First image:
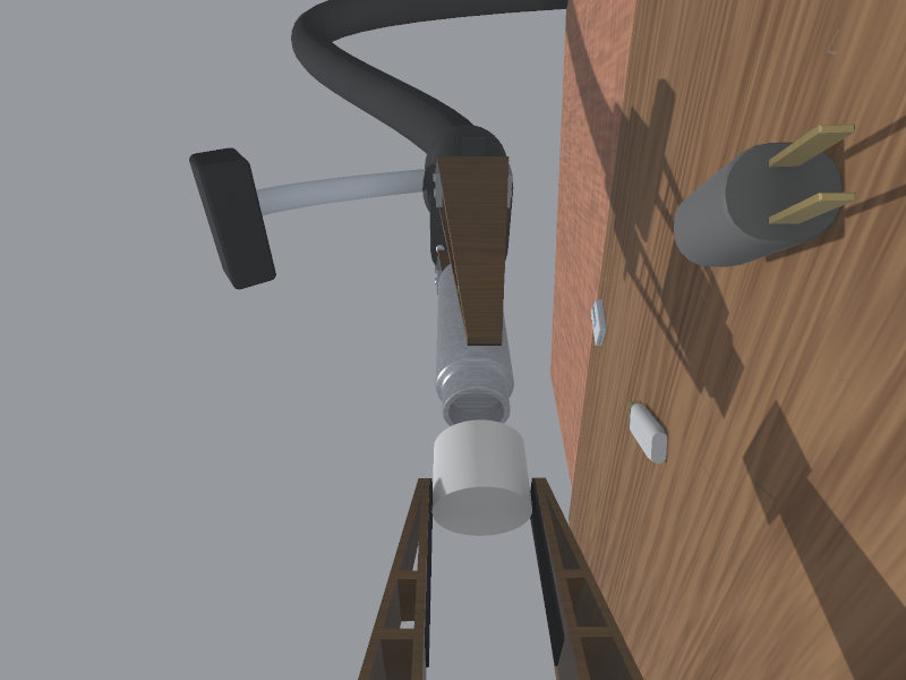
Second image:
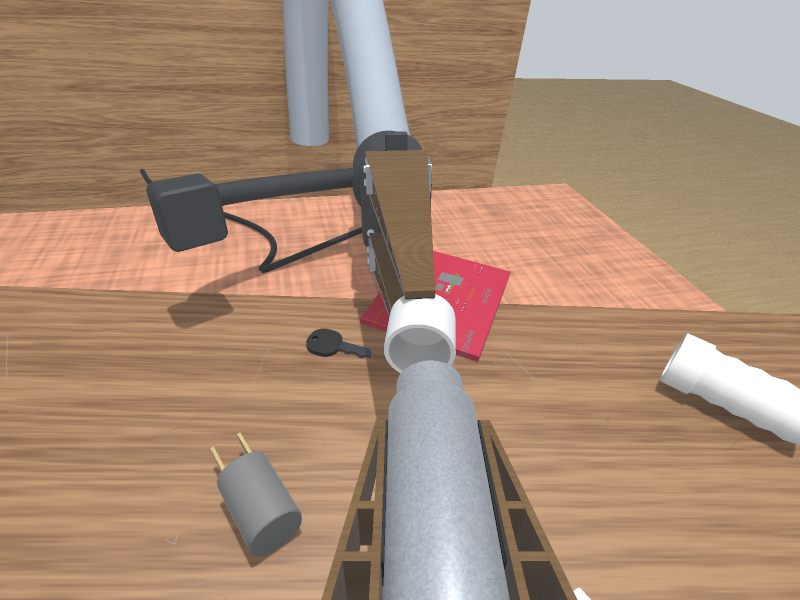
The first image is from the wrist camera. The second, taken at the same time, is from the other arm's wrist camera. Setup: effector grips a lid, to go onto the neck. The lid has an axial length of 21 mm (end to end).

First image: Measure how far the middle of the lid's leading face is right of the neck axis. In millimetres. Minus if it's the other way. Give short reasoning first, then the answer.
Leading end at [479, 446], neck at [476, 412]
Gap along the axis ≈ 16.9 mm
Pushed straight on, it lands at [476, 406]
Its miss has a component of 0.6 px right
Scale that way ≈ 3.0 px/mm
Offset = 0.6 / 3.0 = 0.2 mm
Final answer: 0.2

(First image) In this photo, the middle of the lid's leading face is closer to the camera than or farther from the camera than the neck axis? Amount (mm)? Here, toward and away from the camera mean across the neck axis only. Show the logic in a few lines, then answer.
The first image: leading end at [479, 446], neck at [476, 412]
The second image: leading end at [419, 352], neck at [429, 384]
Let g be the gap along the axis, d the offset away from the first image's camera, and s the offset to the right in the first image
s ≈ 0.2 mm
In the first image it looks 10.4 mm out along the axis: 0.72 g + 0.69 d = 10.4
In the second image it looks -2.8 mm across the axis (right is positive): 0.99 d - 0.17 s = -2.8
Solving: g = 17.1 mm, d = -2.8 mm
Final answer: 2.8 mm closer

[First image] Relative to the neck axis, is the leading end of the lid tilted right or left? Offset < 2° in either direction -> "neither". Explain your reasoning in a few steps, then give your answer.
Leading end at [479, 446]
20 mm back along its center line: [481, 507]
If it were straight, that would be at [482, 504]
The difference has a component of 1.0 px left
At about 3.64 px/mm, that's 1.0 / 3.64 = 0.3 mm
Its rear end leans asin(0.3 / 20) = 1° that way, so its leading end points right
Final answer: neither

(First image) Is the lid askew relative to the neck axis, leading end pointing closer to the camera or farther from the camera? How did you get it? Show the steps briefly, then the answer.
Leading end at [479, 446]
20 mm back along its center line: [481, 507]
If it were straight, that would be at [482, 504]
The difference has a component of 4.0 px farther from the camera
At about 2.12 px/mm, that's 4.0 / 2.12 = 1.9 mm
Its rear end leans asin(1.9 / 20) = 5° that way, so its leading end points closer to the camera
Final answer: Closer

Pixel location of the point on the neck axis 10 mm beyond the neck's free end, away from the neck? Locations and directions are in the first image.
[477, 435]

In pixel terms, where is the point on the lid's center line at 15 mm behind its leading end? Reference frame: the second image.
[421, 328]

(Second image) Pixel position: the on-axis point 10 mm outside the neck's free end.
[427, 364]

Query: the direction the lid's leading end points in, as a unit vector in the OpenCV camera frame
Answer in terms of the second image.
[-0.09, 0.56, -0.82]

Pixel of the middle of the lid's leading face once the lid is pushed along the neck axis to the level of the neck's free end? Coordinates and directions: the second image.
[421, 384]
